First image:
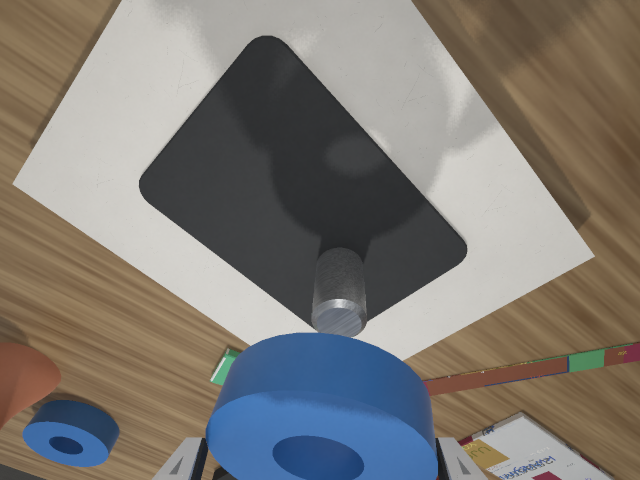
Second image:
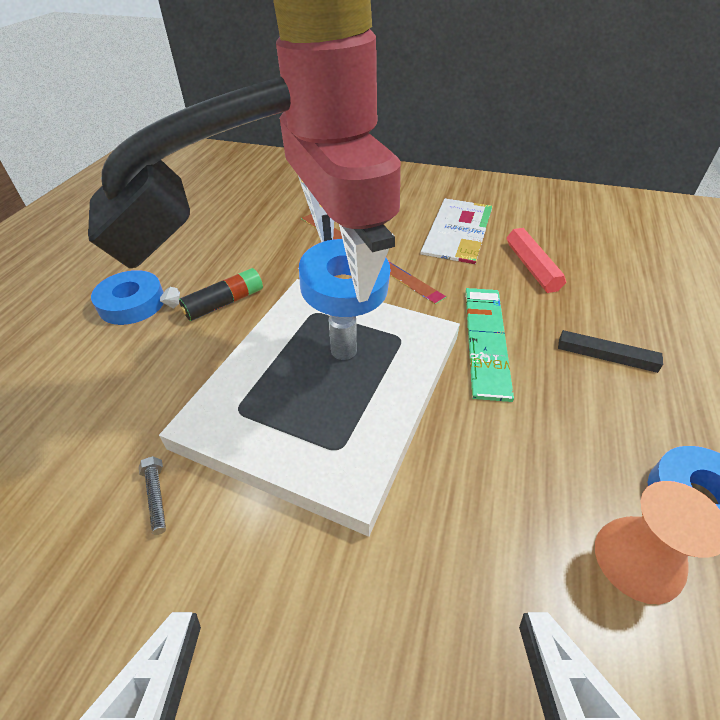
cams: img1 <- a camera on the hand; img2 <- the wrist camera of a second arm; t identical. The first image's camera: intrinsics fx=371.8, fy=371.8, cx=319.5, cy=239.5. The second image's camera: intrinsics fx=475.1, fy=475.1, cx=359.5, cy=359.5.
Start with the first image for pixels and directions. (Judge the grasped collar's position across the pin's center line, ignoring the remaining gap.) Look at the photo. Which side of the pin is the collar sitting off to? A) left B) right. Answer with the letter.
A
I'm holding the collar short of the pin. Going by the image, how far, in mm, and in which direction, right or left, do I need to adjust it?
3.5 mm, right
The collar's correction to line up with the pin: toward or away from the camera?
Toward
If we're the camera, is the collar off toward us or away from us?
away from us
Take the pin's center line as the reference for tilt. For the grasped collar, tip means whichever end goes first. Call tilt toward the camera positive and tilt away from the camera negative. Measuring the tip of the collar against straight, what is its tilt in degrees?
+2°
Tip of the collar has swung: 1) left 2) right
2
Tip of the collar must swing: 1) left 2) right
1
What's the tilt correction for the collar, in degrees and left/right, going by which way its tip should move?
5° left
